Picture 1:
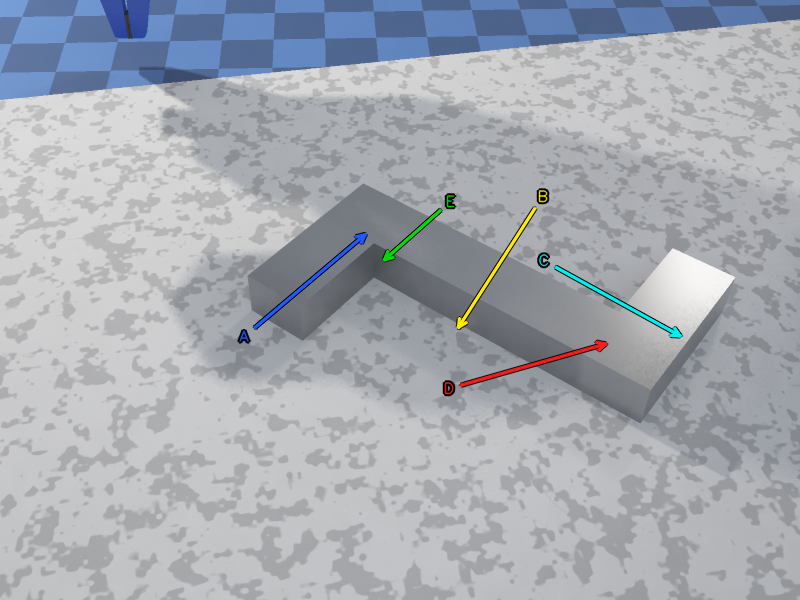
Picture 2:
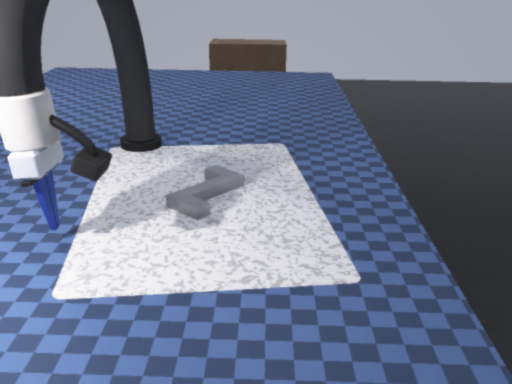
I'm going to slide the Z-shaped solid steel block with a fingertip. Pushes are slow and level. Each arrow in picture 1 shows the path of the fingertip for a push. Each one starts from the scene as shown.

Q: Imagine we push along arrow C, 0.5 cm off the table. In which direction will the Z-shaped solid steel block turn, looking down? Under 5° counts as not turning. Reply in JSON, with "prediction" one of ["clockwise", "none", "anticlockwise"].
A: {"prediction": "clockwise"}

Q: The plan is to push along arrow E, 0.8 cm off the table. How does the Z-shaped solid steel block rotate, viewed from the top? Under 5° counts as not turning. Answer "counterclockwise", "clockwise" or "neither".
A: counterclockwise

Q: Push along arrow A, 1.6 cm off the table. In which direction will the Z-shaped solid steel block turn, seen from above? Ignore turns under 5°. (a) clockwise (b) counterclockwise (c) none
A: a
